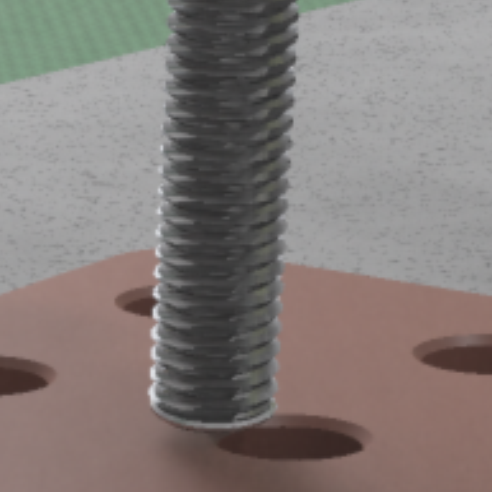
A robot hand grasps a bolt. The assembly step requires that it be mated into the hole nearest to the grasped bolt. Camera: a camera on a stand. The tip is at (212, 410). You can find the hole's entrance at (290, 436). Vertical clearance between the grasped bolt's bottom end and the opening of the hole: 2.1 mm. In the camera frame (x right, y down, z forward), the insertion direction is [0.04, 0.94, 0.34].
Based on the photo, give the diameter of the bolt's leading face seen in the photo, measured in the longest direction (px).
124

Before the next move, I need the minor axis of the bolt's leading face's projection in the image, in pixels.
48

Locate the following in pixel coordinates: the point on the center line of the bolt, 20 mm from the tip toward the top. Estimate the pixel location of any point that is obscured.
(222, 209)

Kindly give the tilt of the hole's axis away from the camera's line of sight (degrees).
73

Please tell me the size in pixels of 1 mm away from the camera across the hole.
3.0

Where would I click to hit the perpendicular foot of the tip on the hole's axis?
(291, 415)

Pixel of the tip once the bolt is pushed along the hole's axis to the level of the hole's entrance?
(211, 432)

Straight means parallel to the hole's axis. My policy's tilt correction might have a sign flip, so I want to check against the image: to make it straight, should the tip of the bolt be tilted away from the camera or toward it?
The tip should be tilted toward the camera.

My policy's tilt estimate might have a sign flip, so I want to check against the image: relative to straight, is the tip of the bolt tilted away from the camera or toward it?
The tip is tilted away from the camera.

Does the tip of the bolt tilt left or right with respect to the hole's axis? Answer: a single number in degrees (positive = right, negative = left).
-1

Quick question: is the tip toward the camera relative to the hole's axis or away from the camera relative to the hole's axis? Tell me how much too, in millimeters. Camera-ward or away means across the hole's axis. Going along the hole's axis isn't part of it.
1.1 mm away
